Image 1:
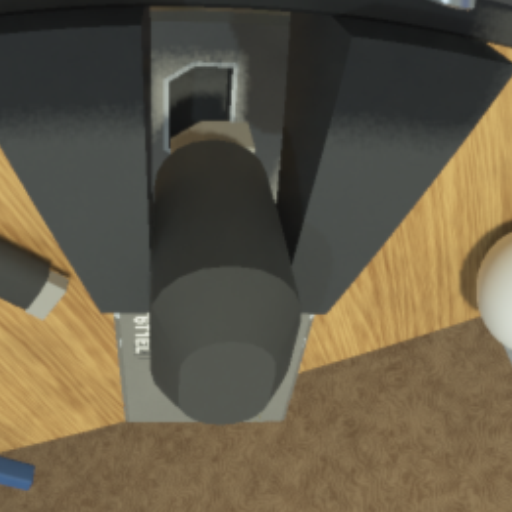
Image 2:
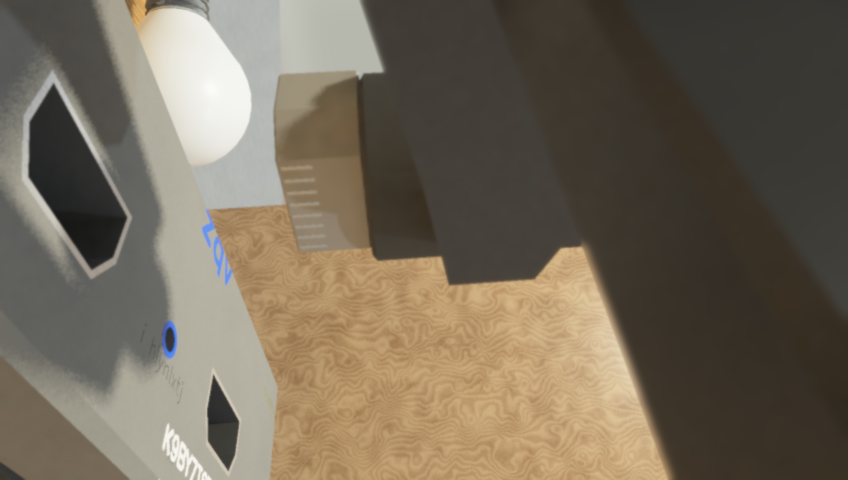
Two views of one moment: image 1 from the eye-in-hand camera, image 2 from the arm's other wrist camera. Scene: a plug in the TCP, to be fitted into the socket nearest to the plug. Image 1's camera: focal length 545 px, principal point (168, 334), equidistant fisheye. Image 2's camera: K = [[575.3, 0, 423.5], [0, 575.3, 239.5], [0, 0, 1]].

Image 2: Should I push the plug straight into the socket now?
Yes. It's lined up and straight, so guide it straight in.
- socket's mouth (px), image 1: (199, 115)
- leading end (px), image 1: (206, 177)
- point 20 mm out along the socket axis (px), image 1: (204, 160)
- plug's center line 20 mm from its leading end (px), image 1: (213, 248)
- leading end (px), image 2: (290, 177)
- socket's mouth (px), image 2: (79, 190)
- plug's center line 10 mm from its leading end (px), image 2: (368, 172)
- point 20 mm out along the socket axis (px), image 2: (239, 180)
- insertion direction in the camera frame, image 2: [-1.00, 0.07, -0.06]
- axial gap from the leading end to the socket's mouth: 26.5 mm
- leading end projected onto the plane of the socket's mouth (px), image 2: (79, 190)
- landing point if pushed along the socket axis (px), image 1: (199, 115)
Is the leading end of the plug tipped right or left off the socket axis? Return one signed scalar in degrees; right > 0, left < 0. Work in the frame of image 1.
0
